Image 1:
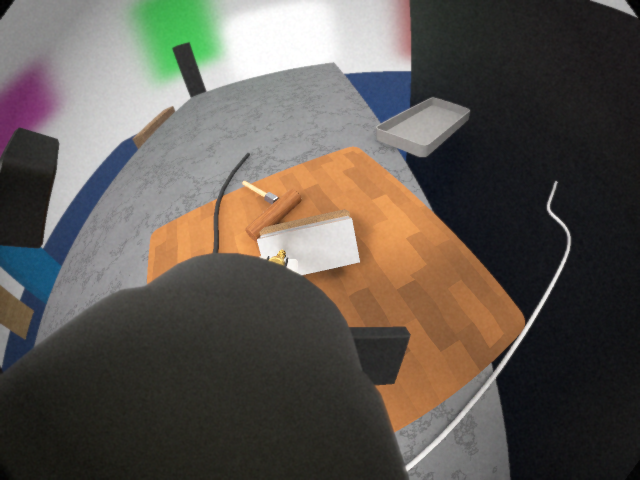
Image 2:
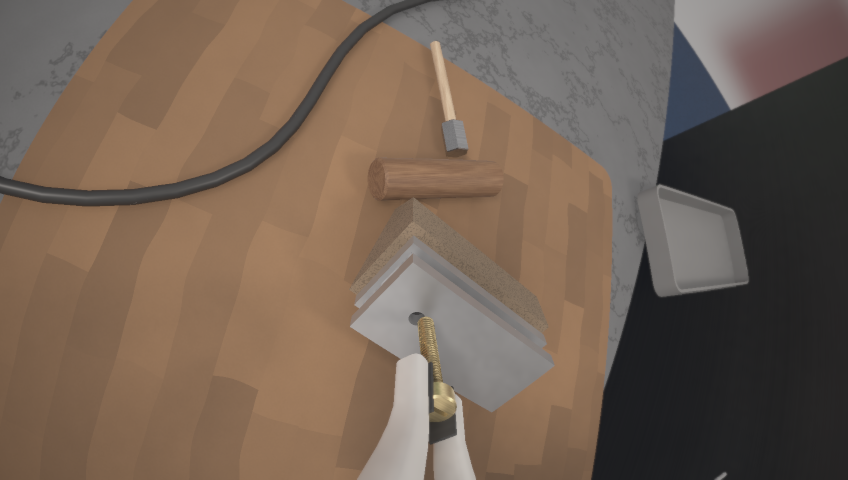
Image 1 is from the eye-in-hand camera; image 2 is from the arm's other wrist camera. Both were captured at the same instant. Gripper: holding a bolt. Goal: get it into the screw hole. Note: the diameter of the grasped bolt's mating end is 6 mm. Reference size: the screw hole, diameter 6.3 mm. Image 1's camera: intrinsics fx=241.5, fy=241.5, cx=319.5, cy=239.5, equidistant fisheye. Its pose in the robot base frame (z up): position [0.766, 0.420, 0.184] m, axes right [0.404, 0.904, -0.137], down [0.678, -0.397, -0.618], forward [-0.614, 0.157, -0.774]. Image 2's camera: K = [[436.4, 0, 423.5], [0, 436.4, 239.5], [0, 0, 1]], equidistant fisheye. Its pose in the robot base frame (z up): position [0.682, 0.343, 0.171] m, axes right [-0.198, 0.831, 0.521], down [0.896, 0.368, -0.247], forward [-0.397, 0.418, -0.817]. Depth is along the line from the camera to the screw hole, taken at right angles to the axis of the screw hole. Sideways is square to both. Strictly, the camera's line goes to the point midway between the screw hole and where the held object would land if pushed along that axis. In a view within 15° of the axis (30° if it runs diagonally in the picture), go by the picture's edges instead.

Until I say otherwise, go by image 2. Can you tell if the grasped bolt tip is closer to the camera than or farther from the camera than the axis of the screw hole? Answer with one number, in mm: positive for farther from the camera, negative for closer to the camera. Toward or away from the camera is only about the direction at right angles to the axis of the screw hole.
-1
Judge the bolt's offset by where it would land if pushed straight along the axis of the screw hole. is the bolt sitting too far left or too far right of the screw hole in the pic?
too far right
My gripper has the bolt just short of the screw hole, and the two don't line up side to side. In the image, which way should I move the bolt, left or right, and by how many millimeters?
Left, 3 mm
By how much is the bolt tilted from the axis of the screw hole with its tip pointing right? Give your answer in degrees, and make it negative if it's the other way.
-3
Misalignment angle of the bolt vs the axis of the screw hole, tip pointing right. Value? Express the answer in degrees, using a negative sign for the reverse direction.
-3
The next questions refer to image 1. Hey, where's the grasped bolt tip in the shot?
(282, 253)
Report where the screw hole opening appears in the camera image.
(282, 255)
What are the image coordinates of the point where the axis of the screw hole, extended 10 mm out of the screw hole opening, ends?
(280, 259)
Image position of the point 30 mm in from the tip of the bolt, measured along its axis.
(277, 262)
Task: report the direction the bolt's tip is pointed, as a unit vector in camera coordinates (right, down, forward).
[-0.05, -0.14, 0.99]
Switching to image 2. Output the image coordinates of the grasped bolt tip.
(425, 322)
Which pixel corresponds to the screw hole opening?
(416, 318)
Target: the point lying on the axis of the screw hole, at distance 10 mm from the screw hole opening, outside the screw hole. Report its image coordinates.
(416, 336)
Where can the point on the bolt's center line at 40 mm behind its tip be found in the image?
(436, 404)
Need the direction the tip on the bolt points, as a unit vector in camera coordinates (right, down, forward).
[-0.07, -0.42, 0.90]
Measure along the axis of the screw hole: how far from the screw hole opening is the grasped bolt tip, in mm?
4 mm
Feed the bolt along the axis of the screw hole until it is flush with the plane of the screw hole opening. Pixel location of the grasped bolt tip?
(425, 315)
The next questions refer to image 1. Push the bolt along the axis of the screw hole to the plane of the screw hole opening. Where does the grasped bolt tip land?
(282, 251)
